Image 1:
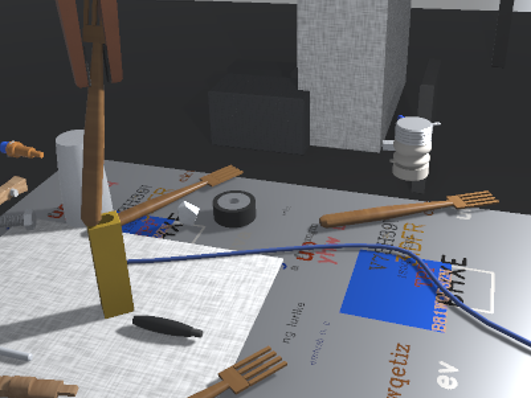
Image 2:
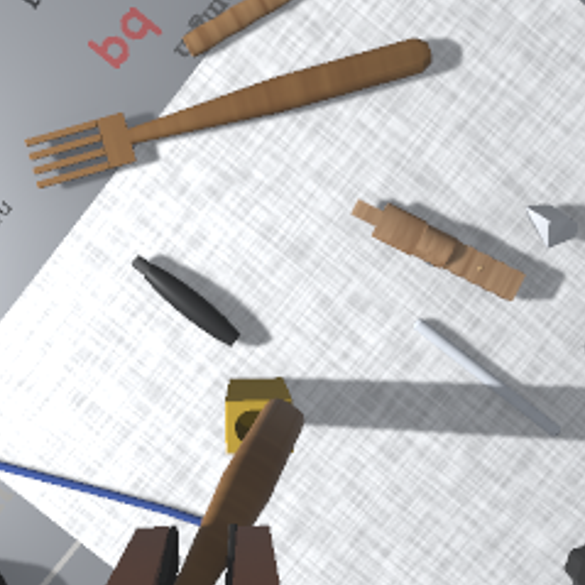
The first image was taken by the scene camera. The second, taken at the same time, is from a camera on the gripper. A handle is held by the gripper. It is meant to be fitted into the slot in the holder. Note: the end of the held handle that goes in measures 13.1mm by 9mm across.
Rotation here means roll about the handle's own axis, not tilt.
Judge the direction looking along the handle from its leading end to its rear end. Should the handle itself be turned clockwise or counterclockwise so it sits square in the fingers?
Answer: clockwise
